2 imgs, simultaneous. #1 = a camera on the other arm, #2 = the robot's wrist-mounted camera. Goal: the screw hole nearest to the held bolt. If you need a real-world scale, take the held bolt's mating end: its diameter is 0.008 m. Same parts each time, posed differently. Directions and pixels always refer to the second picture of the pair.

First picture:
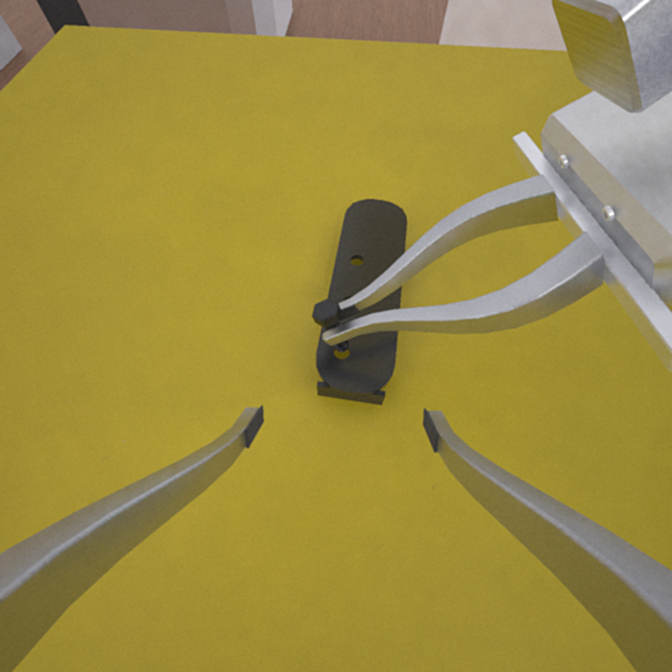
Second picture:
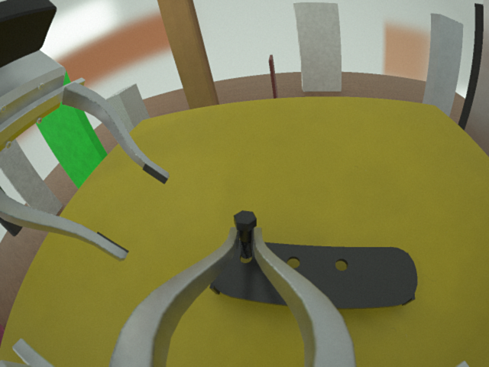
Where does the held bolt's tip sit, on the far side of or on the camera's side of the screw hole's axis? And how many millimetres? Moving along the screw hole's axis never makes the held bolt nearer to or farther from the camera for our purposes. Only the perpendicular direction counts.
Camera's side, 1 mm
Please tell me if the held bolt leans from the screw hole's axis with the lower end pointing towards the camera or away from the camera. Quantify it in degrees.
Towards, 13 deg
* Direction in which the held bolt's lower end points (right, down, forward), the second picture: [0.04, 0.89, 0.46]

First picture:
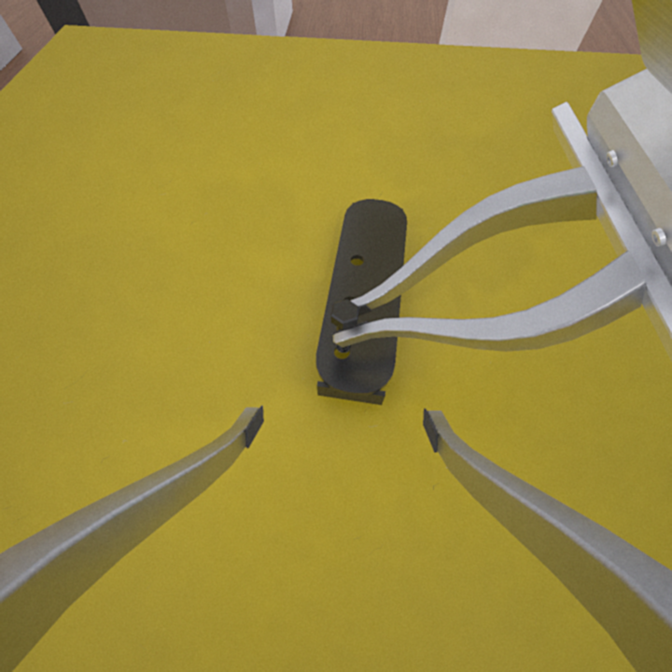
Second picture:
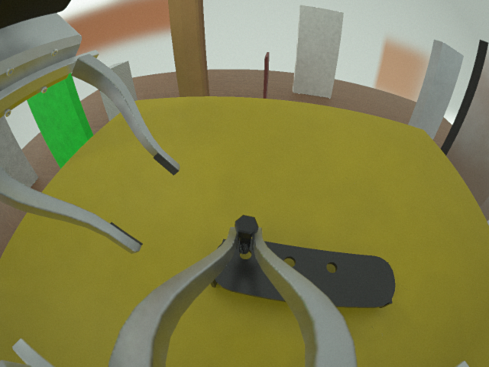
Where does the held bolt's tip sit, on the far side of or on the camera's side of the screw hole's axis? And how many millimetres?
Camera's side, 1 mm
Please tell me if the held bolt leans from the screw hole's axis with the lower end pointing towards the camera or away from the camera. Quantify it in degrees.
0 deg
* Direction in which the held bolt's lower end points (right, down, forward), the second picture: [-0.04, 0.70, 0.71]

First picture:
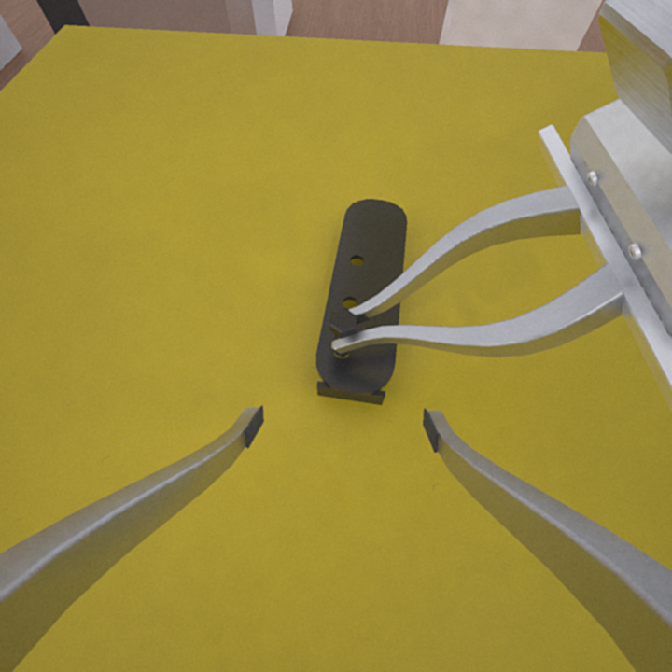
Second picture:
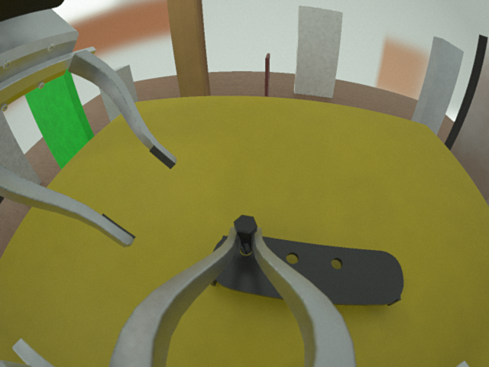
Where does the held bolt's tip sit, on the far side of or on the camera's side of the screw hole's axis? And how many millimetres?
0 mm
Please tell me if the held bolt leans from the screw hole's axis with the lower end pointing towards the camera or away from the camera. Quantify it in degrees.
0 deg
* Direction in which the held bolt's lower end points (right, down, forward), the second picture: [0.03, 0.71, 0.70]

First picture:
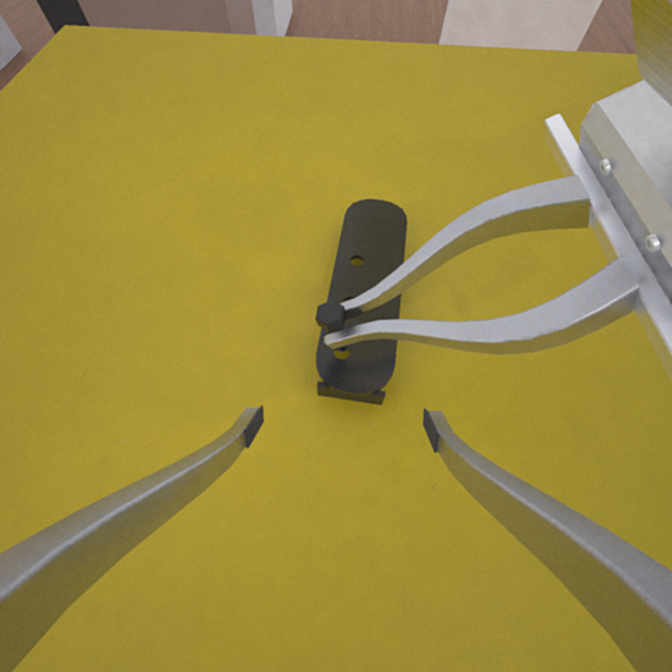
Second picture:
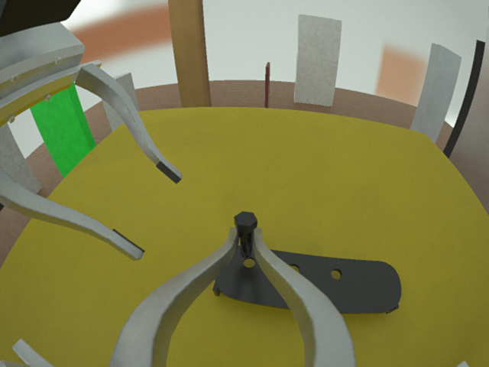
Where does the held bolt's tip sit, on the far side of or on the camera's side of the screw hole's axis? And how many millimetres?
0 mm
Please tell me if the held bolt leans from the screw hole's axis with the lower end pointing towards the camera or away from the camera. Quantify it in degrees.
Towards, 11 deg
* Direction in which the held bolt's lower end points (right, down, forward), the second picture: [0.02, 0.86, 0.52]

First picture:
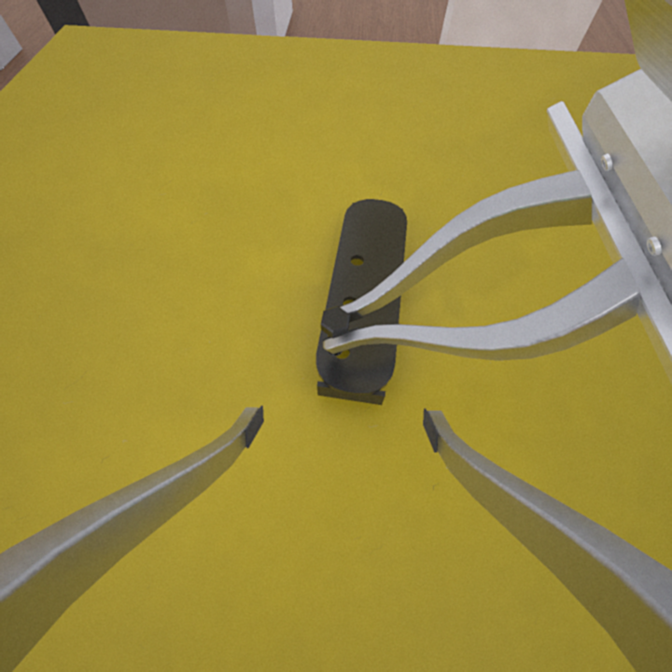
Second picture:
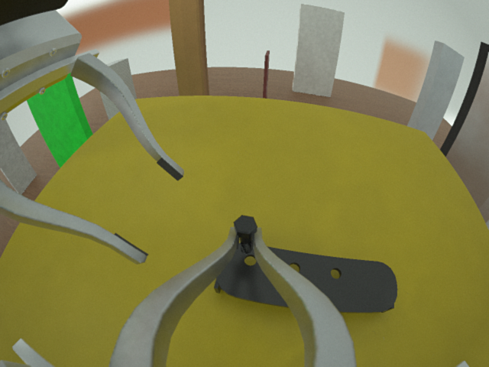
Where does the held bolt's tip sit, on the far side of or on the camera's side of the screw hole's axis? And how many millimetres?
Far side, 4 mm
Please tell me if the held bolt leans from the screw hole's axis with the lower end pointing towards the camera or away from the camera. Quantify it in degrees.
0 deg
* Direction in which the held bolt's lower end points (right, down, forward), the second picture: [0.03, 0.70, 0.71]
